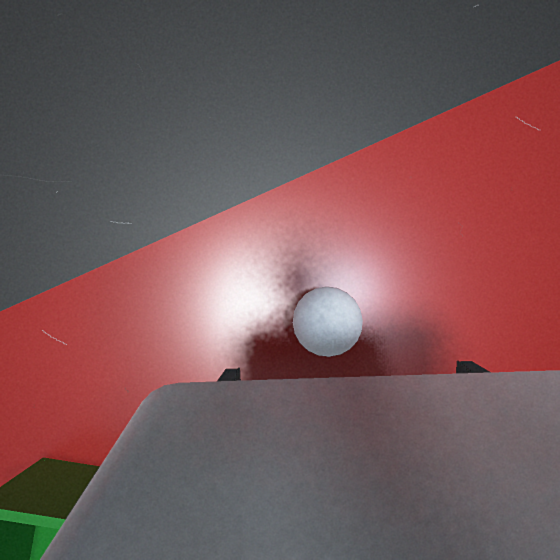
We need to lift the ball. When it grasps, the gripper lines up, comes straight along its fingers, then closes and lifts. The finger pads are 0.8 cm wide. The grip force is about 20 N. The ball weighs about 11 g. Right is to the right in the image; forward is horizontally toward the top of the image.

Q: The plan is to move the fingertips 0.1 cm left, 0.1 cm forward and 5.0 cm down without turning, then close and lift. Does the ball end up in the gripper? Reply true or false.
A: false

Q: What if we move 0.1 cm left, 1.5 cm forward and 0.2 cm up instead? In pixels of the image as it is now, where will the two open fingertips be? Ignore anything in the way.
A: (236, 334) and (454, 327)

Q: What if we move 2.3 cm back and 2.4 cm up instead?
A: (231, 486) and (500, 477)
